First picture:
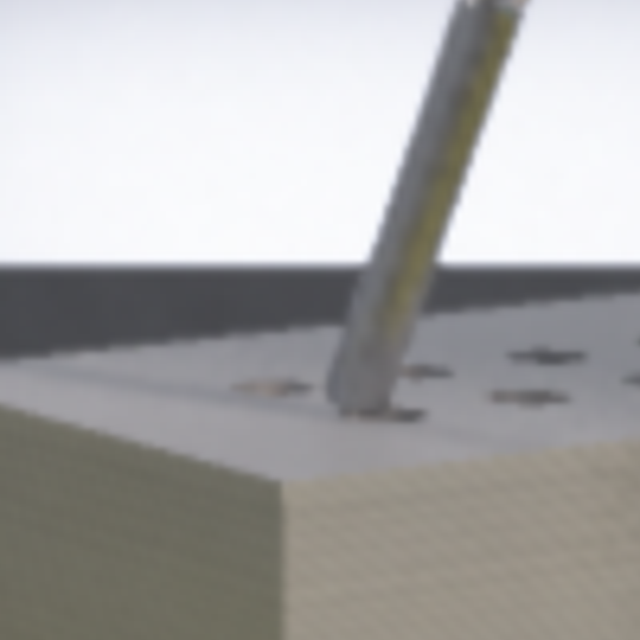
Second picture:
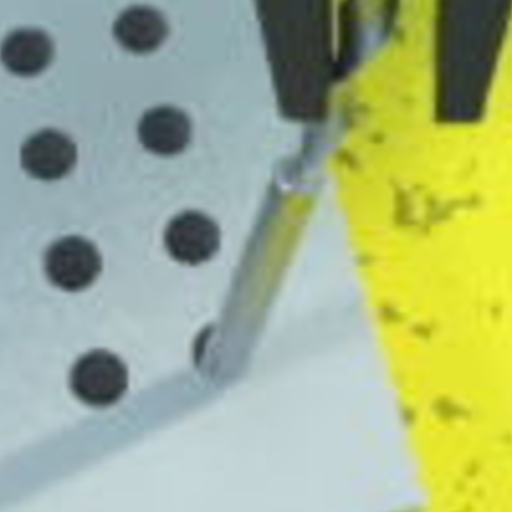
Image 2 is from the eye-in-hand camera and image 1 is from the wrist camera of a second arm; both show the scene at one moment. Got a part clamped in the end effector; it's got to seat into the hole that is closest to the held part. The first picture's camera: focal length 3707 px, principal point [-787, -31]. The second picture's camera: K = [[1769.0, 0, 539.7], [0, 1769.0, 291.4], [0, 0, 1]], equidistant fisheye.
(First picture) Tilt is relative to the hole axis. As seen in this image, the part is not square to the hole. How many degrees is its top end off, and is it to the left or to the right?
19 degrees, to the right

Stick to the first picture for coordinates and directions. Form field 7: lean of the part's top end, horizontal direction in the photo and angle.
Right, 19°

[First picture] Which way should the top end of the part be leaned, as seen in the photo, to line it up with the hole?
Left

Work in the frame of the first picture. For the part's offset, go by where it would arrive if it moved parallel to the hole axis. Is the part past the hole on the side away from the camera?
No

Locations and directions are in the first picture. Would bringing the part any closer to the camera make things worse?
Yes

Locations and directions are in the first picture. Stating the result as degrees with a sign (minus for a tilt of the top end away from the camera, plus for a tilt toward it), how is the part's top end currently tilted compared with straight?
+4°

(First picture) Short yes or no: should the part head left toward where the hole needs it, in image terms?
No
